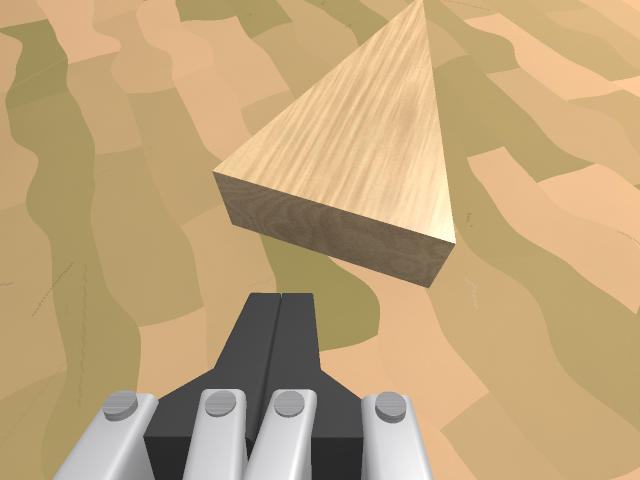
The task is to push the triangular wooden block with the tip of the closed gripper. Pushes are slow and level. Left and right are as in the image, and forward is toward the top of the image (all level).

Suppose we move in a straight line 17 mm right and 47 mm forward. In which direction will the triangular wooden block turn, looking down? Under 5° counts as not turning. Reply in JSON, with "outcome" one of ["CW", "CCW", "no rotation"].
{"outcome": "no rotation"}

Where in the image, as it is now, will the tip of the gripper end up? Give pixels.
(344, 180)

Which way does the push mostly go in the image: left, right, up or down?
up

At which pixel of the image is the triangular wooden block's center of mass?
(364, 144)

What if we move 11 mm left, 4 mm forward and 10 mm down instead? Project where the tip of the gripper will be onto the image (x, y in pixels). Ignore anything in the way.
(249, 322)

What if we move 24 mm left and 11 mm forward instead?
(194, 285)

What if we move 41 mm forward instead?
(289, 197)

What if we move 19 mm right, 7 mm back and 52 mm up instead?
(402, 246)
